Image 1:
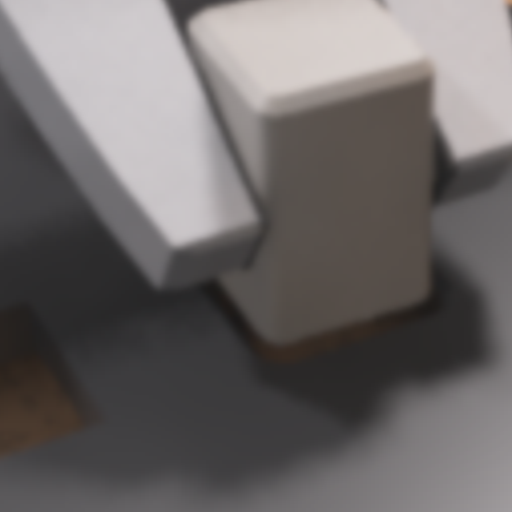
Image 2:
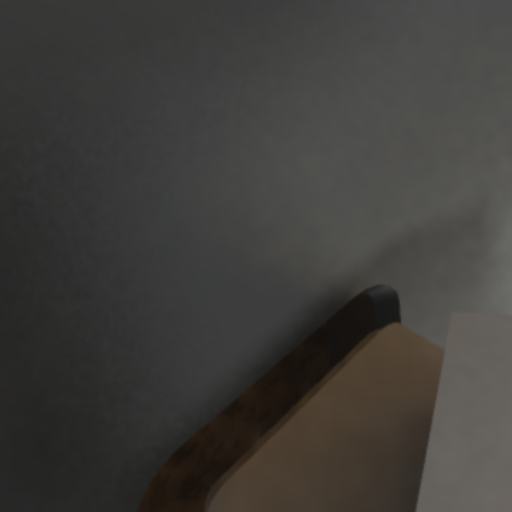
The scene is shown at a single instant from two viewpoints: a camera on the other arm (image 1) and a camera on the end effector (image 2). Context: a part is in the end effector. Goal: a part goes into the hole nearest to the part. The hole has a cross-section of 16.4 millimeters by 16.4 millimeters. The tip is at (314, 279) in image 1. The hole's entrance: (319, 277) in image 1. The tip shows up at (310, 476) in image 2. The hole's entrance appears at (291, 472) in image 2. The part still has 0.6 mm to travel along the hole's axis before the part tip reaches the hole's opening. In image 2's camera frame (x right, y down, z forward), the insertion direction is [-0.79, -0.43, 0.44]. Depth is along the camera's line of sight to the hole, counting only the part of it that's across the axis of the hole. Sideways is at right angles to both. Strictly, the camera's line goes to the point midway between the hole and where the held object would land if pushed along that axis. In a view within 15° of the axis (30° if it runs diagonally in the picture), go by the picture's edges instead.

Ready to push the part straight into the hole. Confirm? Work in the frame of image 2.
Not yet. Swing the part's back end 3 degrees down in the image, pivoting on its tip. Shift the part 1.0 mm toward the camera. Then guide it straight in.
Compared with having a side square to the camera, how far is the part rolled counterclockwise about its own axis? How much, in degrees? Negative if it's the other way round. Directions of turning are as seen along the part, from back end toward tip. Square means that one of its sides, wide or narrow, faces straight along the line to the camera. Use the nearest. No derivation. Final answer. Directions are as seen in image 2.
-23
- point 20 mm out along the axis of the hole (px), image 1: (305, 69)
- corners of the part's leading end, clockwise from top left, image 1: (209, 257), (349, 217), (420, 302), (275, 346)
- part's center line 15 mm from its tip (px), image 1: (312, 127)
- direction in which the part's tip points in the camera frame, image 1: [-0.06, 0.76, 0.65]
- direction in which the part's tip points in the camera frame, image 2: [-0.81, -0.39, 0.44]
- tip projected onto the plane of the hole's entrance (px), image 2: (302, 470)
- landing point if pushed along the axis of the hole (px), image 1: (314, 285)
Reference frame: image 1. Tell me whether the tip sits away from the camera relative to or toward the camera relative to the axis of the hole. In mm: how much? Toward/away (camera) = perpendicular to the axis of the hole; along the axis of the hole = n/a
toward, 1.0 mm
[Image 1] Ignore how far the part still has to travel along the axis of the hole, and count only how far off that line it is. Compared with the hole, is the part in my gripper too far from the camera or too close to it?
It's too close to the camera.
